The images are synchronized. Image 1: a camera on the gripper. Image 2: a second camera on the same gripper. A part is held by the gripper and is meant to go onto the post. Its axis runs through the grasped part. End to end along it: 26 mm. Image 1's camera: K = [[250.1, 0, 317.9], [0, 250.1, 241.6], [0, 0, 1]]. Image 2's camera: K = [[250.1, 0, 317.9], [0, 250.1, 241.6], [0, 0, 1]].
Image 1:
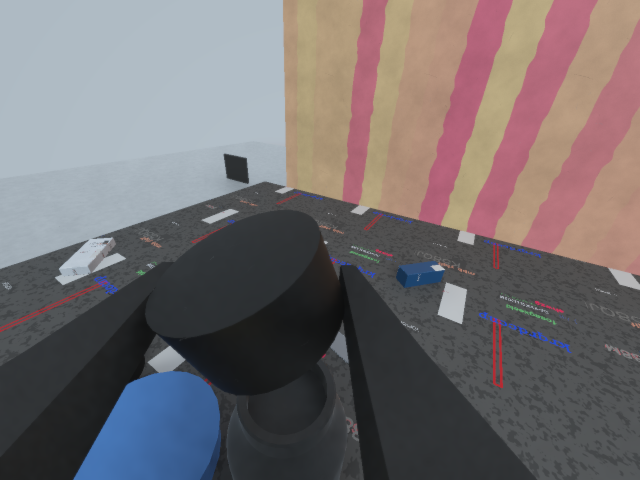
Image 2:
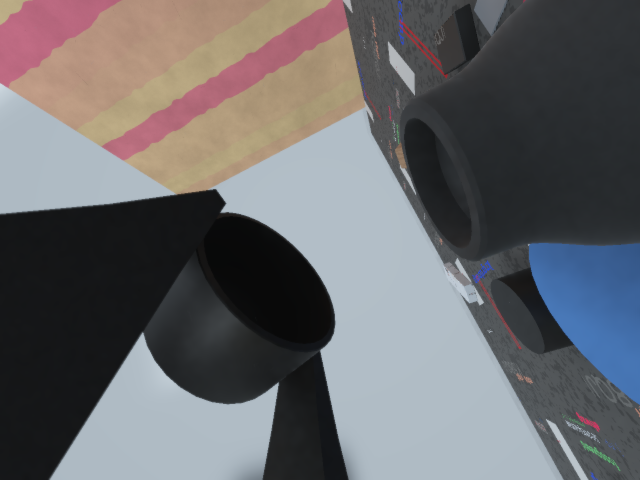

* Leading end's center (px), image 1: [272, 315]
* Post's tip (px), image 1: [287, 388]
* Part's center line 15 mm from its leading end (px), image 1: [253, 285]
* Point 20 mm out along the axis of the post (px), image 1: [286, 360]
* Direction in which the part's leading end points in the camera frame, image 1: [0.31, 0.78, 0.54]
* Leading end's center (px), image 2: [276, 272]
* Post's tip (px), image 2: [432, 185]
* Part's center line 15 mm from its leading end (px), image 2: [247, 301]
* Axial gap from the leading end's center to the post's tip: 50.4 mm
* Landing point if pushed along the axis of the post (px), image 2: [442, 203]
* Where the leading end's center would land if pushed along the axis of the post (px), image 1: [278, 397]

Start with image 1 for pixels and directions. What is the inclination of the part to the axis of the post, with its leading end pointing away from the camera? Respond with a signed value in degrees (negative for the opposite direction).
+1

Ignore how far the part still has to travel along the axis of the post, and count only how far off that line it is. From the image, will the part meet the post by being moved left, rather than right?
No

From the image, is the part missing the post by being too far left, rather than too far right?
Yes

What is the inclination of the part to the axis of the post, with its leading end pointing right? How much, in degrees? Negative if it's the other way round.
+21

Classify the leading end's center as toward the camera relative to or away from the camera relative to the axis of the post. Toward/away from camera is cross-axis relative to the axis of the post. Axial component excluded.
Toward

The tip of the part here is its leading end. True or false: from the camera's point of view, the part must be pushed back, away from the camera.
True

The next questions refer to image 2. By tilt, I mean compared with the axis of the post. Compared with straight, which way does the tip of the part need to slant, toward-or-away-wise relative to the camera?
Away from the camera

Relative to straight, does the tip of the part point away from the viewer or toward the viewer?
toward
